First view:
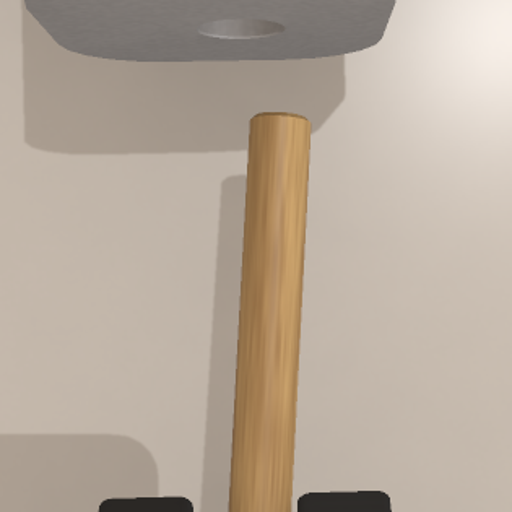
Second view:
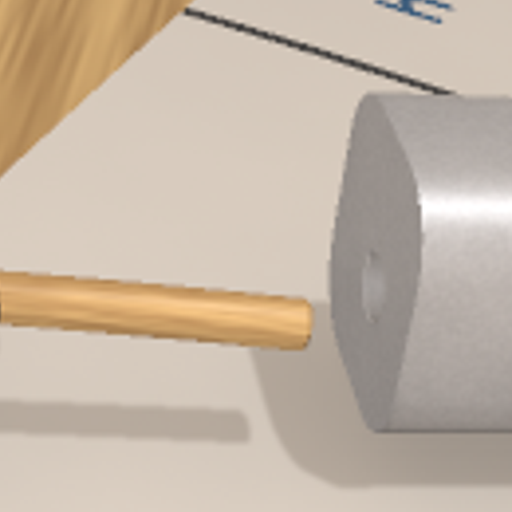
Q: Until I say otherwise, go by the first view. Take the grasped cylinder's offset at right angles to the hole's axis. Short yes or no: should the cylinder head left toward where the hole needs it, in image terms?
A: Yes
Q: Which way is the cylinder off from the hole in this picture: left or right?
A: right
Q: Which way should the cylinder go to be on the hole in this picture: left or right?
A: left
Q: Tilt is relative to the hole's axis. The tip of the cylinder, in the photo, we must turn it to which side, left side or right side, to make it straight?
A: left
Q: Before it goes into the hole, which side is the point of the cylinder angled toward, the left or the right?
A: It's angled toward the right.
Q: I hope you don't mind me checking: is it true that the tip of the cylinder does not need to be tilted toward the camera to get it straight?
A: No
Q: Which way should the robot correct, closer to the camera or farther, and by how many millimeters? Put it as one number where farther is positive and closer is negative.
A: -2.7 mm
